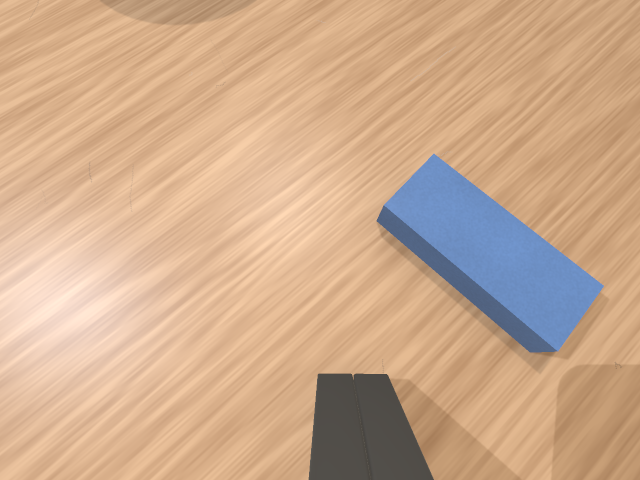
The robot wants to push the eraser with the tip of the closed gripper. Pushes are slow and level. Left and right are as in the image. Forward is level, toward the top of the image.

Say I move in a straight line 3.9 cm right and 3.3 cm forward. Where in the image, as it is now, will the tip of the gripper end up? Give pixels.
[490, 276]

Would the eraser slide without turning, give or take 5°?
No
